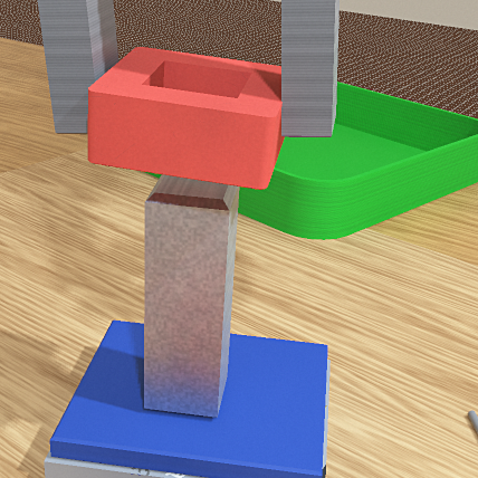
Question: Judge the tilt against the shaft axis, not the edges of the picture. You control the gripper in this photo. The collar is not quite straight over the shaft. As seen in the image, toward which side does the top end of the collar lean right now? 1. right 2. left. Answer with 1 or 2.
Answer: 1
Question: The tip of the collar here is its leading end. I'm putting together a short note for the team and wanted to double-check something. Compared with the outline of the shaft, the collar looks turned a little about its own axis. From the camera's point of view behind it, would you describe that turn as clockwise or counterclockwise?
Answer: Clockwise
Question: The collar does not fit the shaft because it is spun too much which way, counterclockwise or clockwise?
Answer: clockwise
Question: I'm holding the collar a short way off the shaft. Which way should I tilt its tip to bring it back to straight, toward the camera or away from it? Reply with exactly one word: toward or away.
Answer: toward
